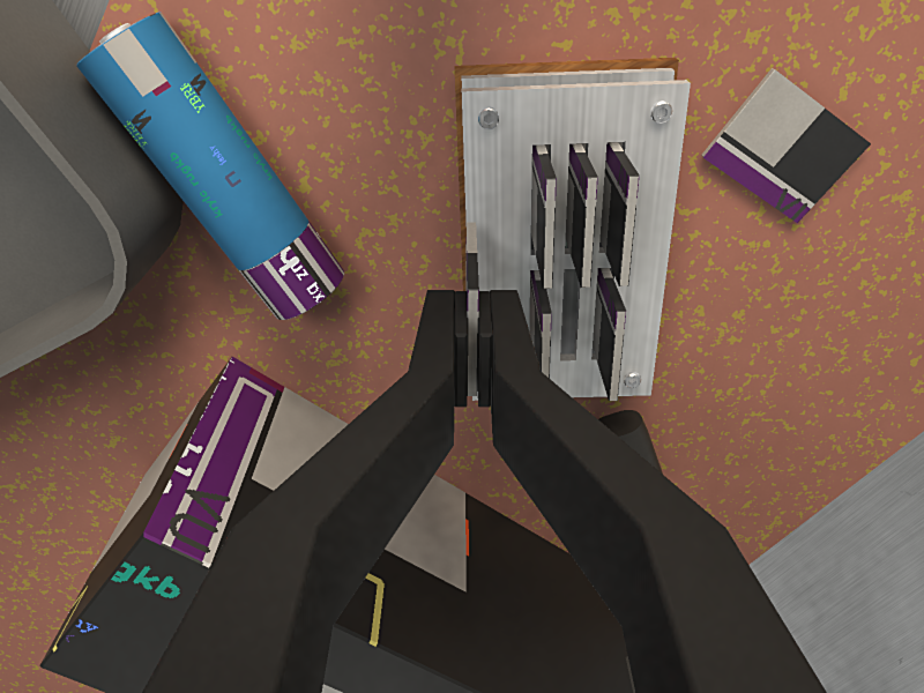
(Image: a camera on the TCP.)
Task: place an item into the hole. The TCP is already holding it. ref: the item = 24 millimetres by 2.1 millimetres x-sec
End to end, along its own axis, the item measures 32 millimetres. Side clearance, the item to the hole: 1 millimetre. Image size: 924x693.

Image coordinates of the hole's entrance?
(570, 316)

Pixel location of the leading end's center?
(470, 271)

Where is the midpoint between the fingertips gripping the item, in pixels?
(471, 325)

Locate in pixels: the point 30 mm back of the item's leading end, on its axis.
(472, 340)

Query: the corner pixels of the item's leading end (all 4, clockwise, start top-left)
(466, 222), (475, 222), (474, 317), (465, 317)

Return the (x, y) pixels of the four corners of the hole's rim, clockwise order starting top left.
(564, 269), (581, 268), (576, 360), (560, 360)

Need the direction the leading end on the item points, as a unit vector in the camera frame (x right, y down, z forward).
[0.00, -0.52, 0.85]

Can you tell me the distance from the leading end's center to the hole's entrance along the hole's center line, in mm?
6.3 mm

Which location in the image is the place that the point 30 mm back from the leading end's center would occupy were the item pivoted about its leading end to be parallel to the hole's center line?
(472, 340)

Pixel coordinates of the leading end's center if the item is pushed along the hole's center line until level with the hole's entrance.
(470, 259)

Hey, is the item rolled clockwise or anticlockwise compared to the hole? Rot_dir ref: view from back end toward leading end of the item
Clockwise

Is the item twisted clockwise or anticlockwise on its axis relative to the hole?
Clockwise

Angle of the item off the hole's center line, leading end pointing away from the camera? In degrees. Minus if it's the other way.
0

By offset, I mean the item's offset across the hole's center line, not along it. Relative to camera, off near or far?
Near

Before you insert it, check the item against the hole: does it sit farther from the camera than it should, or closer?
Closer
